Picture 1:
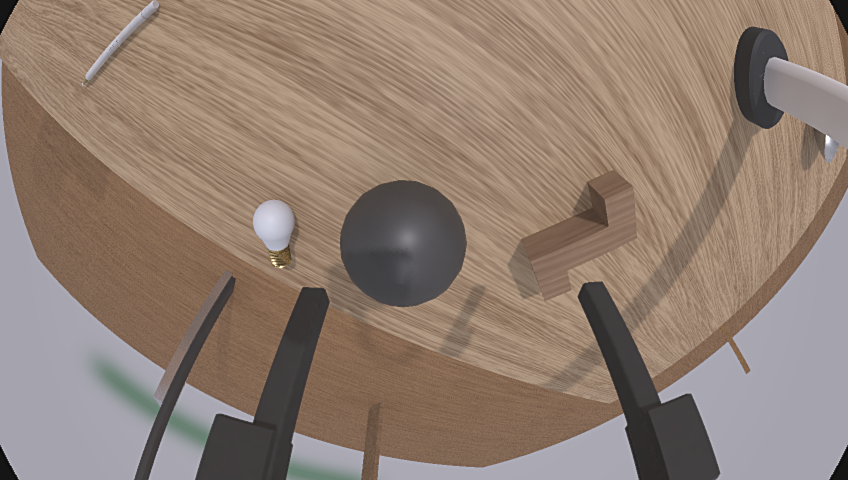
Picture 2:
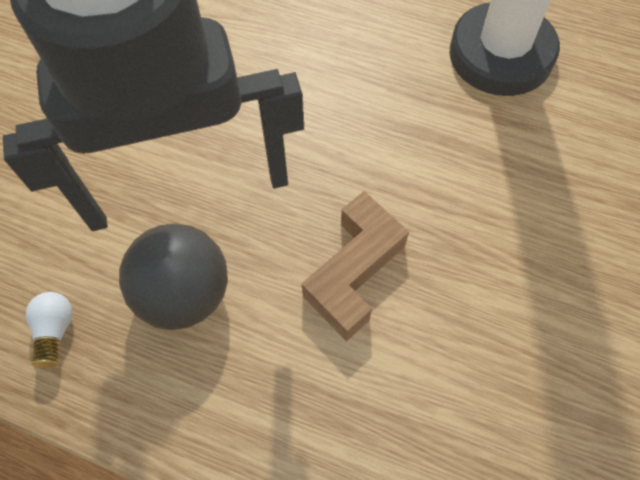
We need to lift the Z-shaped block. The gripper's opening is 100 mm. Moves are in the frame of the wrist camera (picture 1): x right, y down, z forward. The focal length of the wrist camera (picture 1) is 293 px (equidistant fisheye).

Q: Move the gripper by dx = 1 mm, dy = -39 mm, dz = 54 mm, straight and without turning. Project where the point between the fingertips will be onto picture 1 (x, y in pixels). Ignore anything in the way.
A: (448, 207)

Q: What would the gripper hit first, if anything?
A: The ball
